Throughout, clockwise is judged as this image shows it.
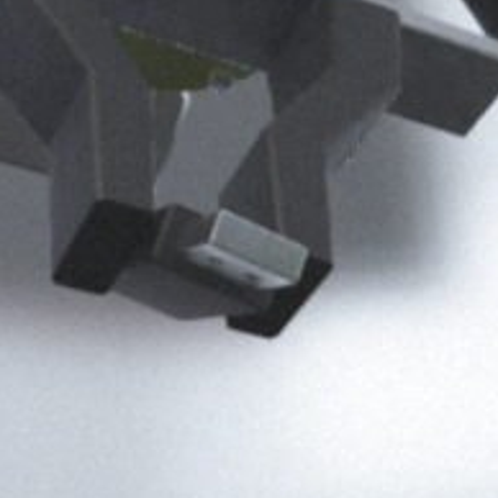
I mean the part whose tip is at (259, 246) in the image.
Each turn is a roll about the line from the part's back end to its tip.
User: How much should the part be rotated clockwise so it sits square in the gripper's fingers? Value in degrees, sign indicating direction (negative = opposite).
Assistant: -9

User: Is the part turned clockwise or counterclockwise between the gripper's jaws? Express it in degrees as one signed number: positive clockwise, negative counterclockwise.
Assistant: 9
